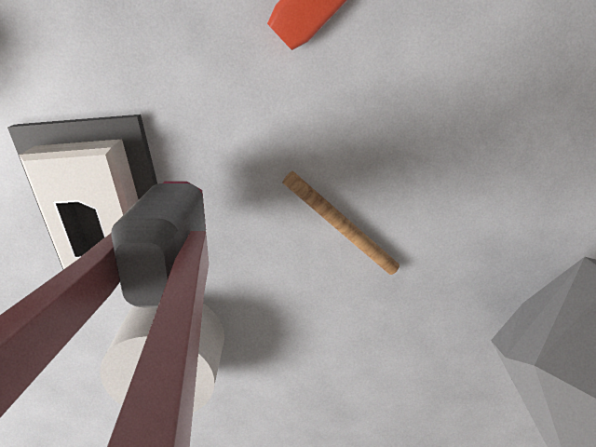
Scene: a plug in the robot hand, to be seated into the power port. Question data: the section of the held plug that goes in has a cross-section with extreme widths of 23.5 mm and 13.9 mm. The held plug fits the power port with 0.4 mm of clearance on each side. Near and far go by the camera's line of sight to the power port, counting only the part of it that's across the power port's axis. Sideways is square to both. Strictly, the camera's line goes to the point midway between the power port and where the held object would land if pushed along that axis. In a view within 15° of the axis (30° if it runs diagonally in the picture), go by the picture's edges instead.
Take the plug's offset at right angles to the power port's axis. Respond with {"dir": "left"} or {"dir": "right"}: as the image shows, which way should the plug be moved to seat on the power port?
{"dir": "left"}
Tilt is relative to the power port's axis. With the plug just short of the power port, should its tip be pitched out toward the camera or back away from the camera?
Out toward the camera
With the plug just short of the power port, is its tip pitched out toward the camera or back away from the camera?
Back away from the camera
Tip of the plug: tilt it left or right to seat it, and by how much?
Left by 3°
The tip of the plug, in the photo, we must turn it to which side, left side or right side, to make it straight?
left
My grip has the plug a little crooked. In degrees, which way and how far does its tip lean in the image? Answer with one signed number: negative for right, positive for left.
-3°
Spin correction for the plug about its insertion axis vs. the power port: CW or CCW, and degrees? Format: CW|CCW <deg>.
CCW 4
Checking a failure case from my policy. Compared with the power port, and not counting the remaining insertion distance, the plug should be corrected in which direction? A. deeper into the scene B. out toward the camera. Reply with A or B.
A
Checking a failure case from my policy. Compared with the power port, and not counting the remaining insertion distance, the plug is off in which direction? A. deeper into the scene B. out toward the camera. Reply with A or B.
B
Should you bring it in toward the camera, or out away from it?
Out away from it
